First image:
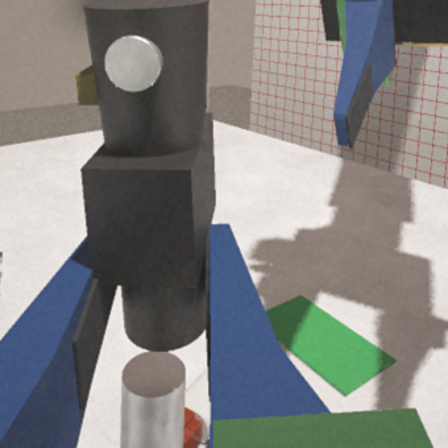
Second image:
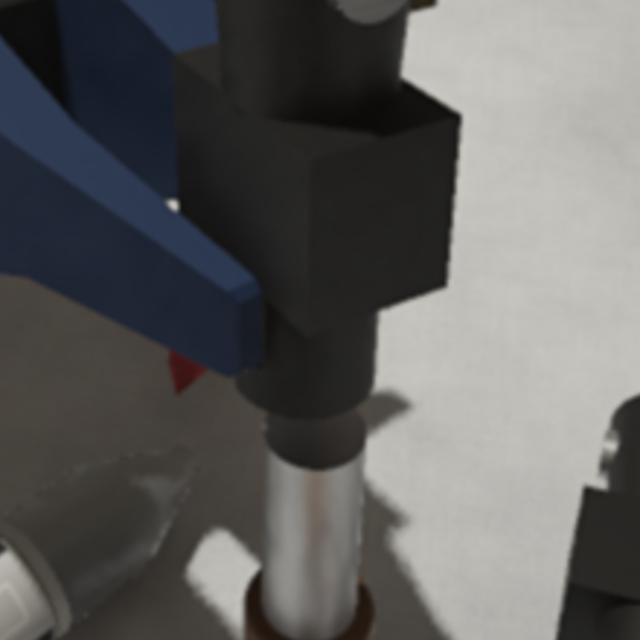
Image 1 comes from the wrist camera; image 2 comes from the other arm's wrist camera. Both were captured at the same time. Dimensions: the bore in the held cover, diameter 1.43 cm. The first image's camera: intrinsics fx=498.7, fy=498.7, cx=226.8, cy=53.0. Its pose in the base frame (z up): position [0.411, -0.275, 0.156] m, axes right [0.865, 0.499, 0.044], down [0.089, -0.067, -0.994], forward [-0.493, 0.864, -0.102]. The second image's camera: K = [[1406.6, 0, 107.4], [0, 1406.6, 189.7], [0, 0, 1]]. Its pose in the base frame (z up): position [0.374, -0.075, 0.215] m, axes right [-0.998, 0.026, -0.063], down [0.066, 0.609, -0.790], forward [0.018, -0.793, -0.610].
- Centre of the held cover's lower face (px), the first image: (167, 319)
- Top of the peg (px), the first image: (154, 372)
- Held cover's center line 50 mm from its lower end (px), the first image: (152, 84)
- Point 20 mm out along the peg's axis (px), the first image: (156, 281)
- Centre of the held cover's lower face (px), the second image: (303, 375)
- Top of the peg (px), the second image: (315, 431)
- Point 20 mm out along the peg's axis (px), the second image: (319, 316)
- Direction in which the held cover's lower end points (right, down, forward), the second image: [0.05, 0.86, 0.51]
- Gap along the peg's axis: 11.6 mm
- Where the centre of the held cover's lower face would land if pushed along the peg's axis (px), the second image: (301, 440)
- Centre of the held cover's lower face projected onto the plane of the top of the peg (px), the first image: (165, 372)

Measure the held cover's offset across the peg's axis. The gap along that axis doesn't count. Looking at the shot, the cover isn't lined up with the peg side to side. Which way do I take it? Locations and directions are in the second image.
Right

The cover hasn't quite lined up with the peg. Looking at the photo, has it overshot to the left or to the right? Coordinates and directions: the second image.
It has overshot to the left.

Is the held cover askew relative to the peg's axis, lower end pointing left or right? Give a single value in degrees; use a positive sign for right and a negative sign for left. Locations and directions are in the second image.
0

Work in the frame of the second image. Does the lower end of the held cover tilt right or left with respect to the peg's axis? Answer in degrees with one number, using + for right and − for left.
0

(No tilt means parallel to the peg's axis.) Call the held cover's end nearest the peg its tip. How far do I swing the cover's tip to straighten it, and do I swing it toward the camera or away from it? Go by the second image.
7°, away from the camera

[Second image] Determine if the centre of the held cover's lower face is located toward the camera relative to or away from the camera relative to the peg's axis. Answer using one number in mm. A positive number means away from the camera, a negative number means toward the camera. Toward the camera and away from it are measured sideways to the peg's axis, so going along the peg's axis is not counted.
-1.6
